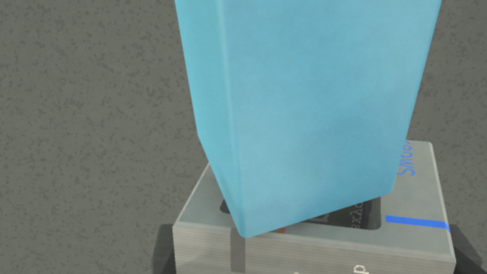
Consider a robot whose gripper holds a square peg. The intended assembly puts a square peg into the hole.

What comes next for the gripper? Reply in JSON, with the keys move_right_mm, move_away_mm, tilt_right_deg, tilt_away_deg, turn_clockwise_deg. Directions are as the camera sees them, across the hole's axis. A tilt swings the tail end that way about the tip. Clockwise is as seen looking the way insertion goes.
{"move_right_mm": 3.5, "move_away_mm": 3.9, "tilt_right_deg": 1, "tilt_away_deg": 19, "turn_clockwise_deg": 30}

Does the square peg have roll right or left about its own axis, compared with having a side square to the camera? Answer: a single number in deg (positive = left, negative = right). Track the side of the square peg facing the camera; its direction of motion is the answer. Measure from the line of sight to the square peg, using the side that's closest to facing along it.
-22.7
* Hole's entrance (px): (305, 181)
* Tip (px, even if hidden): (288, 163)
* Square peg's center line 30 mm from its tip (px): (291, 23)
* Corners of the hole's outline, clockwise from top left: (248, 143), (379, 155), (381, 231), (217, 212)
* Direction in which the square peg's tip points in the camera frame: [0.08, 0.61, 0.79]
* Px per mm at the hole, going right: 5.0
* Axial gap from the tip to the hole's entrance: 6.1 mm
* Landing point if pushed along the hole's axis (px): (287, 190)
